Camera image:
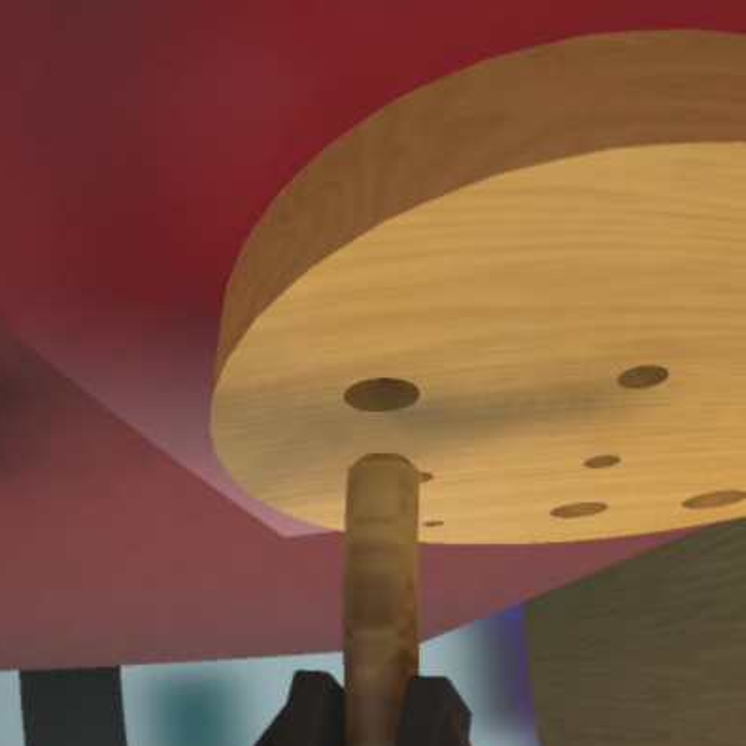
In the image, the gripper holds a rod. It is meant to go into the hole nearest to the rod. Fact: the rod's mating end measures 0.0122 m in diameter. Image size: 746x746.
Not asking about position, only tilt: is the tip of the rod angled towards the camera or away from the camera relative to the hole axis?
Towards

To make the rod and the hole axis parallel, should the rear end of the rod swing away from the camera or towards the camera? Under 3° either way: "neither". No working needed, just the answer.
neither

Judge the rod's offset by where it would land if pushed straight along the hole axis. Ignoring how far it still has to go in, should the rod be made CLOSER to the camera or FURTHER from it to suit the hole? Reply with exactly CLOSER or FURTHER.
CLOSER

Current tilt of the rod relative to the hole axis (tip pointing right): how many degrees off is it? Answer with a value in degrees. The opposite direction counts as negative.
+5

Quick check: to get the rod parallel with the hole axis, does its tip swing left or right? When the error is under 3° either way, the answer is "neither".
Left
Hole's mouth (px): (381, 395)
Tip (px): (384, 460)
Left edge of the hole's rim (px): (343, 397)
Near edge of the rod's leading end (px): (383, 452)
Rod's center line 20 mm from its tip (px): (380, 581)

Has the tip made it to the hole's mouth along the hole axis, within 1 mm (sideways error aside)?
No
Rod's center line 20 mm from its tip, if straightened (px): (390, 580)
